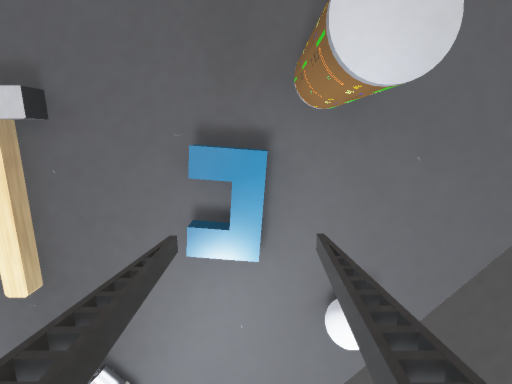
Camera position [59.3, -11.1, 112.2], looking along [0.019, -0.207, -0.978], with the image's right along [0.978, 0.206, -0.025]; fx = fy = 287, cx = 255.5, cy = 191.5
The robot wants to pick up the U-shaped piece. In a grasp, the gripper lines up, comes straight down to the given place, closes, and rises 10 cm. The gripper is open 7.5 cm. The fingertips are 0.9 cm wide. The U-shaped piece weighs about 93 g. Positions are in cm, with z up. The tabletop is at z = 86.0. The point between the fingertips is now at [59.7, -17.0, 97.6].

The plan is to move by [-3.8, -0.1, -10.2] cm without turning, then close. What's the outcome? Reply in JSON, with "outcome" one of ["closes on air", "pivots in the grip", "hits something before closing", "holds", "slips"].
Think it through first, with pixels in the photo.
Open fingertips: [169, 191] and [253, 190]
Their height above the table: 1.4 cm
Way in: a finger hits the U-shaped piece at [257, 196].
Answer: {"outcome": "hits something before closing"}

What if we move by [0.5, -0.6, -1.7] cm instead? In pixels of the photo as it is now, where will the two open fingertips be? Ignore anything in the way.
[191, 243] and [316, 242]

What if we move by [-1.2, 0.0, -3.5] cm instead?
[174, 219] and [288, 218]
